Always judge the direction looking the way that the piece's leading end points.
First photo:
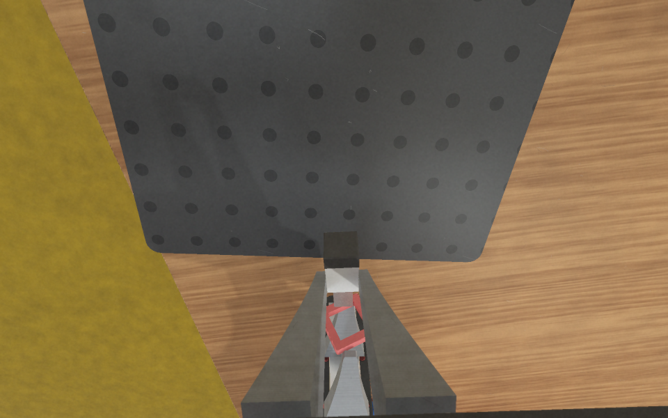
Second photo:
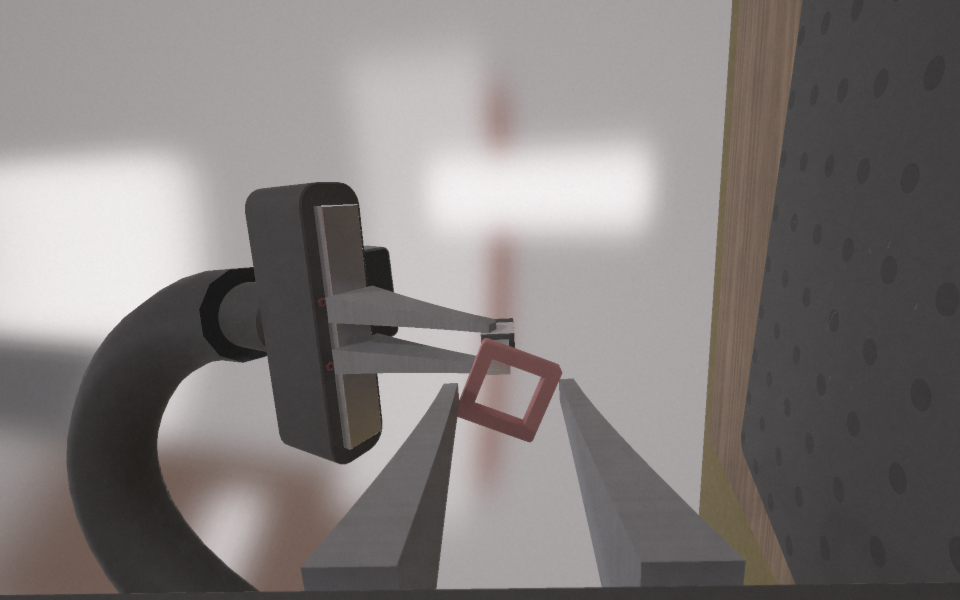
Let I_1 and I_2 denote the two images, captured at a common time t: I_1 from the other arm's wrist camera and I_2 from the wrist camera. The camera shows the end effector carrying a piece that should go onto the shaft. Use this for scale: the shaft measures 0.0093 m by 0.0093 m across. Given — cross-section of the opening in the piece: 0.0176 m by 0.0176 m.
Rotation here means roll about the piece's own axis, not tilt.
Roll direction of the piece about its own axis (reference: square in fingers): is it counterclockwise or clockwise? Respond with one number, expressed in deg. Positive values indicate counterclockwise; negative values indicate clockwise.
-24
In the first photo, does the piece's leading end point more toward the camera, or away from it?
toward
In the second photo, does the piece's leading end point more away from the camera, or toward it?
away
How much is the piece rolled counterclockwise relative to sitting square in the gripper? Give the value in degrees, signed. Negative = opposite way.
-24
